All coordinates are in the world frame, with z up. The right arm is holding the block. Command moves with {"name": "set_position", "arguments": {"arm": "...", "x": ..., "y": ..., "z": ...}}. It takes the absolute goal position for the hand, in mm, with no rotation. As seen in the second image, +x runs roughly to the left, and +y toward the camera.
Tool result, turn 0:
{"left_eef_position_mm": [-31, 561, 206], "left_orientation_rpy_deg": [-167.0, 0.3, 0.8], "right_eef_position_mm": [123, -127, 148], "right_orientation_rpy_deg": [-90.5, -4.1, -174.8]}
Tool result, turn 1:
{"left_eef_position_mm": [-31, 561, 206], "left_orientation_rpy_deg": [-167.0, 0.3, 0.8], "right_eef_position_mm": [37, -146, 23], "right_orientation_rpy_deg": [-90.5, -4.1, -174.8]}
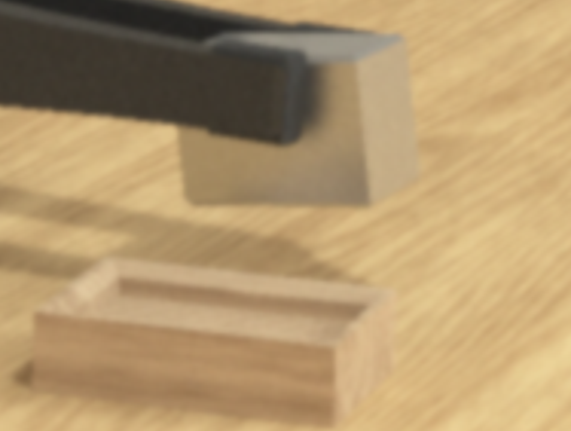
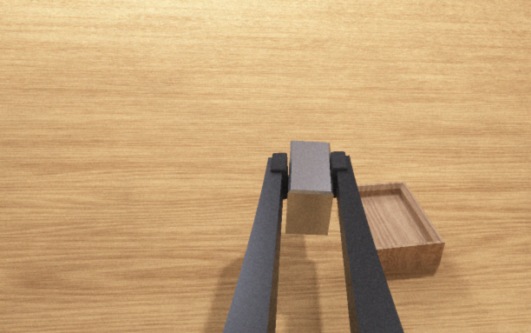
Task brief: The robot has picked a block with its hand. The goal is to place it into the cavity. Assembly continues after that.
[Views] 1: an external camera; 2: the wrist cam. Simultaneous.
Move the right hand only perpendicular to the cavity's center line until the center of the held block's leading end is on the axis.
{"name": "set_position", "arguments": {"arm": "right", "x": -5, "y": -157, "z": 23}}
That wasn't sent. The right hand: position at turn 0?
[123, -127, 148]
